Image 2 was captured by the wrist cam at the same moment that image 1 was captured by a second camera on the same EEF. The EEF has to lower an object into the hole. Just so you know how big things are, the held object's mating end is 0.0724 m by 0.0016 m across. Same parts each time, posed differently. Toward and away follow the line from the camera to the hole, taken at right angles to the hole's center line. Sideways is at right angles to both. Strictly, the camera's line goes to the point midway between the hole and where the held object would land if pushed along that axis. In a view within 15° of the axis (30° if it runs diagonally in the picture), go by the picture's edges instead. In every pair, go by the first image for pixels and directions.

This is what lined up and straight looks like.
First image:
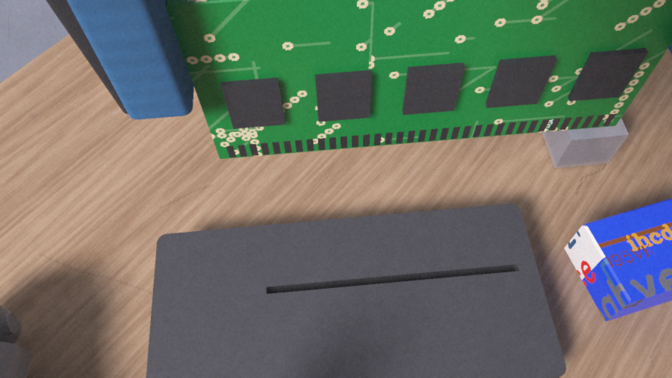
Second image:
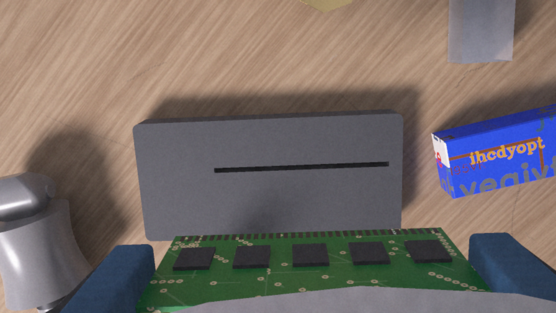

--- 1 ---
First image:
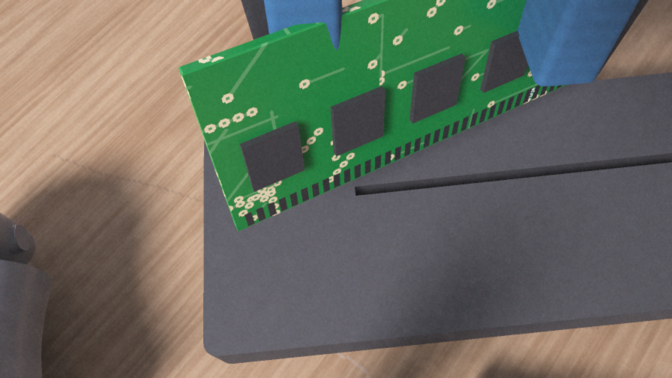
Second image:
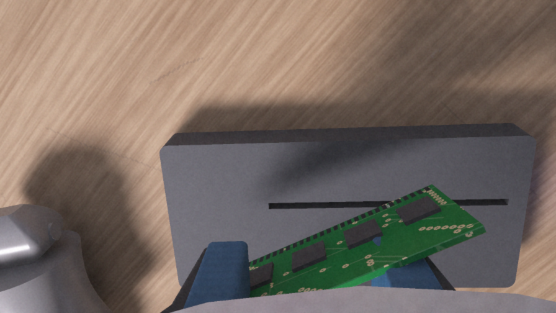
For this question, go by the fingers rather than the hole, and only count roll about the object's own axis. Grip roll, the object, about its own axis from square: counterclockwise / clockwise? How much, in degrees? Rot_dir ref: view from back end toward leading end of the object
22° counterclockwise
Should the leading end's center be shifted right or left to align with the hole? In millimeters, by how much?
20 mm right
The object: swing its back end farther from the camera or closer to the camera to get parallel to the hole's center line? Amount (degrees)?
10° closer
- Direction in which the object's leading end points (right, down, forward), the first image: [0.04, 0.57, 0.82]

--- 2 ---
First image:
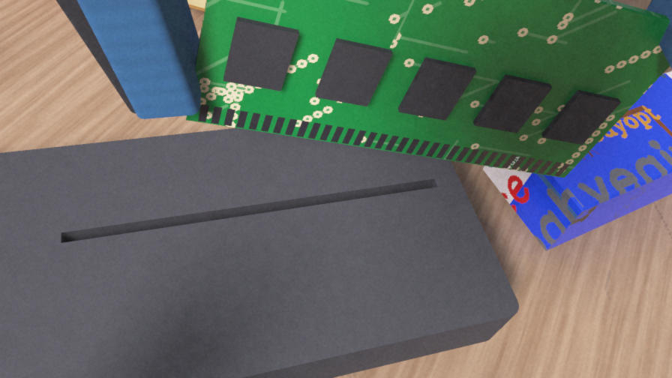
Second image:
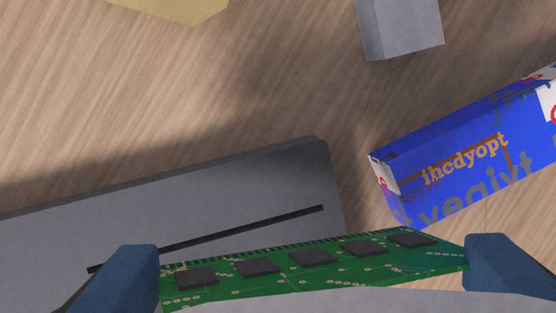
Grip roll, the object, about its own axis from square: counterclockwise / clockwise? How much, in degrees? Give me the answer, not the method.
2° counterclockwise
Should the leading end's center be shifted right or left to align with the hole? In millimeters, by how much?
21 mm left
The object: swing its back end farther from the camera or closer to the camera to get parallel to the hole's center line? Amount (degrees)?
7° closer
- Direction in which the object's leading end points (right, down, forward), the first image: [-0.32, 0.63, 0.71]

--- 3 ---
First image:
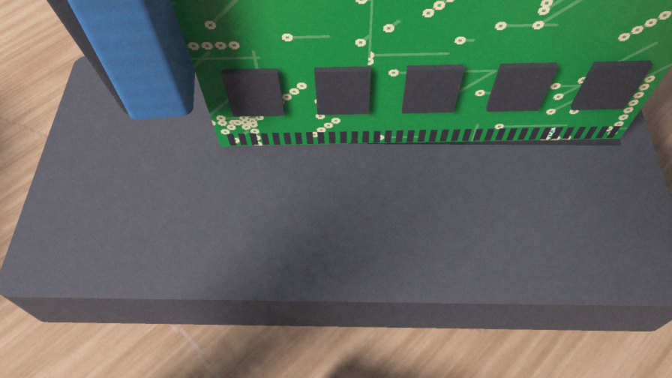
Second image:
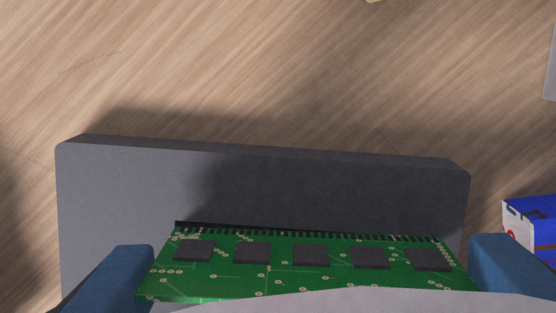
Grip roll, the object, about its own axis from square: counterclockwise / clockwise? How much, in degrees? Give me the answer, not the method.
4° clockwise
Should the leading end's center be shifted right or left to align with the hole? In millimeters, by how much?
0 mm
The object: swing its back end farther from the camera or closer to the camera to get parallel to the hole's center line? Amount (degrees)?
1° farther
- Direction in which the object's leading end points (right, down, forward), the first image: [0.02, 0.51, 0.86]
